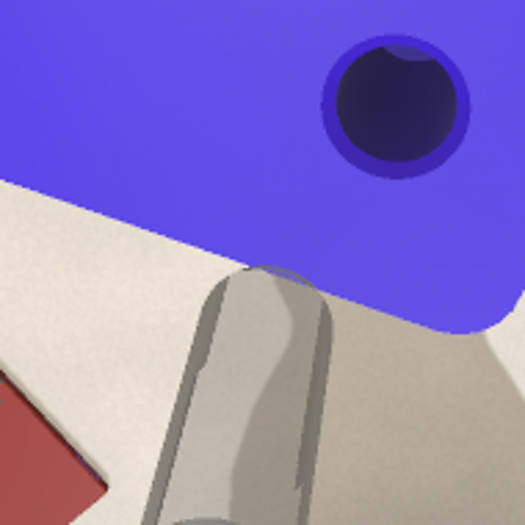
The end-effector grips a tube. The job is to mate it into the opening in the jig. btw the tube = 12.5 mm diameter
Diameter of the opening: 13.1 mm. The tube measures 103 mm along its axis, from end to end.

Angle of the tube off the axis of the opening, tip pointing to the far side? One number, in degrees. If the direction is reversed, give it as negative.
-1.2
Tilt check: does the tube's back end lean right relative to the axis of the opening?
Yes
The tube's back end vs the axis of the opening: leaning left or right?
Right
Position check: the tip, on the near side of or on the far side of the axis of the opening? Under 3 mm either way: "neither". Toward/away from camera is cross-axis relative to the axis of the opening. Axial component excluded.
Far side
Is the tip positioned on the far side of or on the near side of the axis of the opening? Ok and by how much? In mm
Far side, 12.8 mm
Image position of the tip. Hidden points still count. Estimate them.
[266, 325]
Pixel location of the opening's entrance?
[395, 107]
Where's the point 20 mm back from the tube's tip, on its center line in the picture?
[248, 414]
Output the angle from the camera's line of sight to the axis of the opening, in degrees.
15.5°
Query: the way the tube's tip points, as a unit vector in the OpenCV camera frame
[0.09, -0.22, 0.97]
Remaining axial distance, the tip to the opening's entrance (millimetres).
38.6 mm
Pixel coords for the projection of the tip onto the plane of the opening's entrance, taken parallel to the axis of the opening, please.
[307, 200]
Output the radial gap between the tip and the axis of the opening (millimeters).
14.3 mm
